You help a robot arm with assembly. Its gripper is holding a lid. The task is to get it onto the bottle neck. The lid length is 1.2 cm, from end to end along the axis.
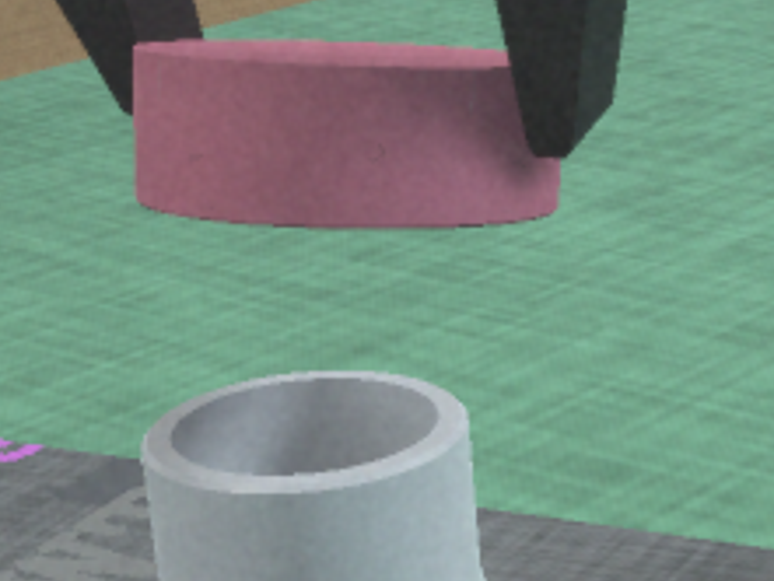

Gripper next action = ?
Swing the lid's top 6 deg to the left and 9 deg toward the viewer, pivoting on its lower end. Move the lid 5.5 mm to the left and 4.1 mm away from the viewer. Then push it straight on.
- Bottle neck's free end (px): [306, 424]
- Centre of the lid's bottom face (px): [351, 204]
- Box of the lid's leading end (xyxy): [137, 181, 558, 230]
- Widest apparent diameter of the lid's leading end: 421 px
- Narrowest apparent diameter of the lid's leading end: 48 px
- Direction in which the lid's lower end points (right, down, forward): [-0.04, 0.98, 0.21]
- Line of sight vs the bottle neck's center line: 69 deg
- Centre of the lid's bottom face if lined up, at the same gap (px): [281, 195]
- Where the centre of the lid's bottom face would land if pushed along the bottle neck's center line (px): [373, 435]
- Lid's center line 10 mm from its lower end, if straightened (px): [339, 83]
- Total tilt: 11 deg
